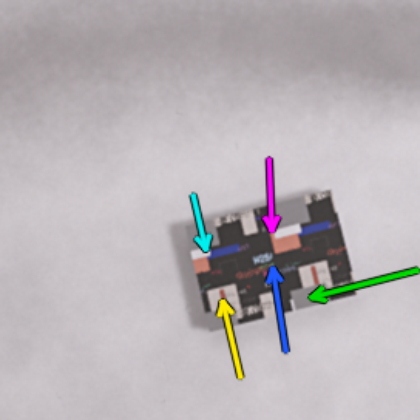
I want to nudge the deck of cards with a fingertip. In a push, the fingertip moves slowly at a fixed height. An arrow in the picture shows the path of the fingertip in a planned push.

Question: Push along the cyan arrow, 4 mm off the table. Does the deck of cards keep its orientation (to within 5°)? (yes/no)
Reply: no
